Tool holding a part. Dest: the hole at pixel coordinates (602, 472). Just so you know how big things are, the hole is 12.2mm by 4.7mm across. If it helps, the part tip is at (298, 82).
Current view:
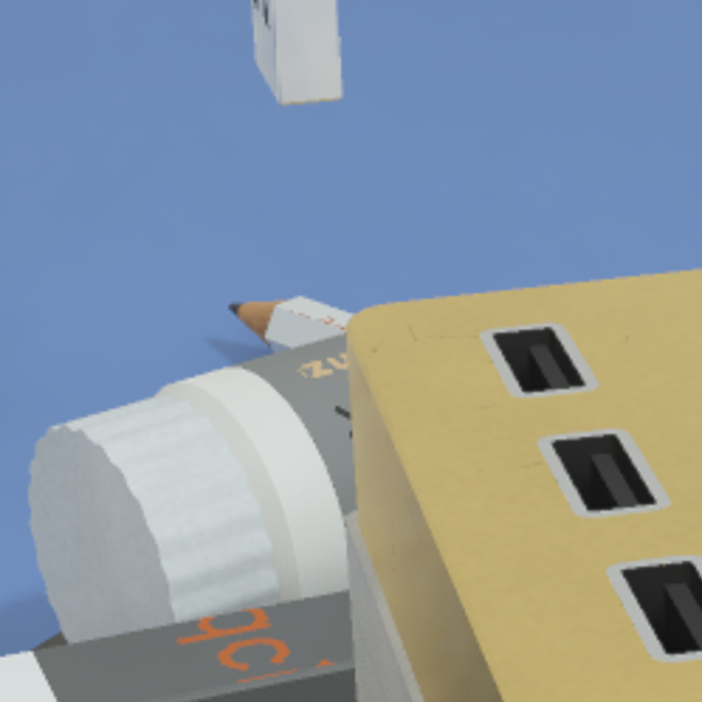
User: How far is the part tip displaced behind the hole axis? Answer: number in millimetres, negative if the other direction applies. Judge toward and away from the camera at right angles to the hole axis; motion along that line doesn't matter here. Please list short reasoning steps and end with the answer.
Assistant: Bottom at (298, 82), hole at (602, 472)
Gap along the axis ≈ 22.3 mm
Pushed straight in, it lands at (320, 378)
Its miss has a component of 108.1 px away from the viewer
Scale that way ≈ 5.57 px/mm
Offset = 108.1 / 5.57 = 19.4 mm
=> 19.4
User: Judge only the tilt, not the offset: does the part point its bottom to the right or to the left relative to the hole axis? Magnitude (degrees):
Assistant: 0°
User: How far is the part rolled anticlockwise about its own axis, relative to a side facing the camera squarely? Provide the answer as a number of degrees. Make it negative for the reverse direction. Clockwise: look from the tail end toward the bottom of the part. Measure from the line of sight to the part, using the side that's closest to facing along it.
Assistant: 7
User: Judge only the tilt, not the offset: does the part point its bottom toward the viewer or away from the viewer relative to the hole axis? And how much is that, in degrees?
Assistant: toward, 2°
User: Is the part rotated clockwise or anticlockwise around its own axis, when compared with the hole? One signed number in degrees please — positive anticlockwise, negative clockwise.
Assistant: 1
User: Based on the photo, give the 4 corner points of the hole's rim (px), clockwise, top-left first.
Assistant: (549, 441), (615, 434), (658, 504), (588, 513)
